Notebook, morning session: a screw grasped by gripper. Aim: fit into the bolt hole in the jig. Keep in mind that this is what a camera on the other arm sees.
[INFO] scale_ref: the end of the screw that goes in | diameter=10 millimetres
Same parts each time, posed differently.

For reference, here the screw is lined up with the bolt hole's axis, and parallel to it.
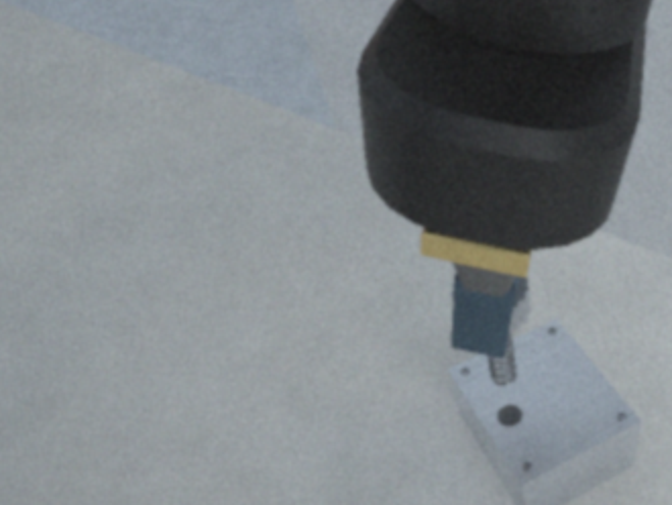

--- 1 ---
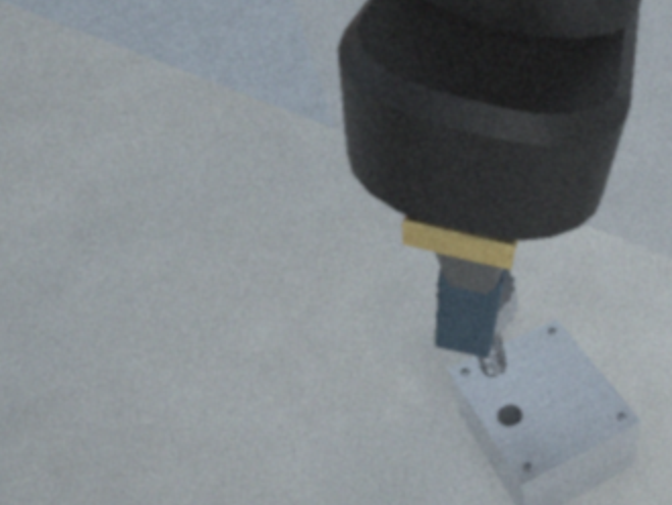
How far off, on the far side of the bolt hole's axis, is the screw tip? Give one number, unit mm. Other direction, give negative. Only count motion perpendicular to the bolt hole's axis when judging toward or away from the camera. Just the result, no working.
2.2

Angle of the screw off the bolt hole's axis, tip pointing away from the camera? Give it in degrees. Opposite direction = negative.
6

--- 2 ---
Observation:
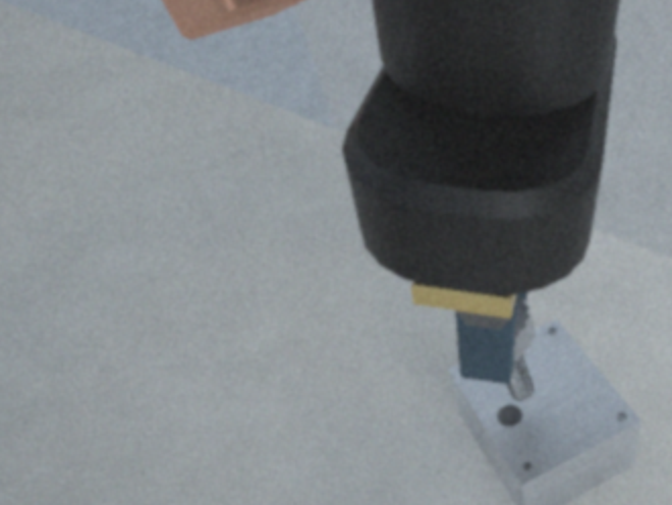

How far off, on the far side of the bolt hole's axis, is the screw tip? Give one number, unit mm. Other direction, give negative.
1.7

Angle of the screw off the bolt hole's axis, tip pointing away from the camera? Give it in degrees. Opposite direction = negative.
3
